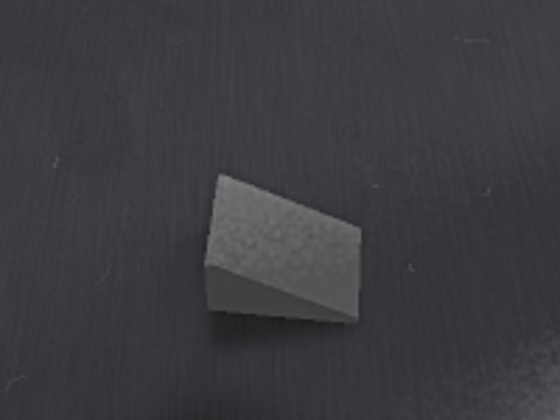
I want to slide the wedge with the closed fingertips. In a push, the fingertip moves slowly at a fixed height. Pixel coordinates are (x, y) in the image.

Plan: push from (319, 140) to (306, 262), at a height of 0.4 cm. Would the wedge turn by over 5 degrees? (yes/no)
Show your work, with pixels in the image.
In the image, it goes mostly down.
The center of mass is at (267, 253). Projected to the push's height, it's at (267, 261).
The push's line passes right of the center of mass.
Pushing down, right of the center of mass, turns it clockwise.
Answer: yes
